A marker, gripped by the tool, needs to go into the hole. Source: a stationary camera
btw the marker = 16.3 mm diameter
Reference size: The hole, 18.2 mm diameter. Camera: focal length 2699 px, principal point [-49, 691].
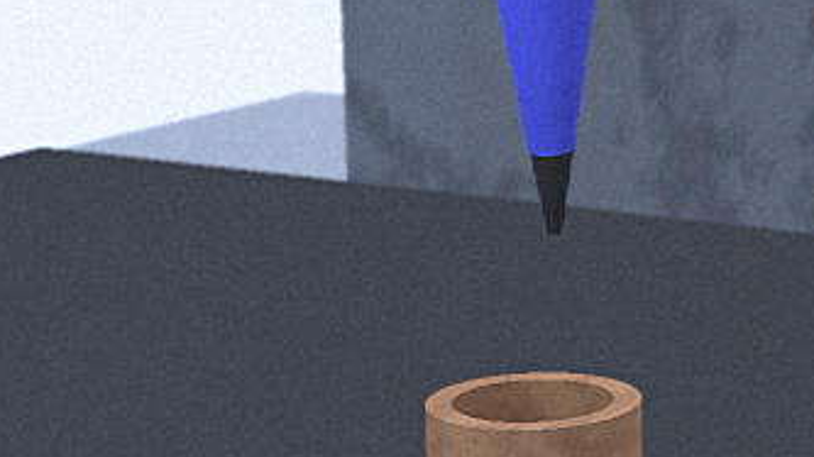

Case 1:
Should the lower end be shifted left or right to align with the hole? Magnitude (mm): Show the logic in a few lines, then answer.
Lower end at [554, 232], hole at [532, 400]
Gap along the axis ≈ 19.1 mm
Pushed straight in, it lands at [556, 399]
Its miss has a component of 24.6 px right
Scale that way ≈ 9.0 px/mm
Offset = 24.6 / 9.0 = 2.7 mm
Answer: Left, 2.7 mm
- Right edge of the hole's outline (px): [614, 397]
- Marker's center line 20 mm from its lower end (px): [548, 54]
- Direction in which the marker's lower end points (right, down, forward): [0.13, 0.89, 0.44]
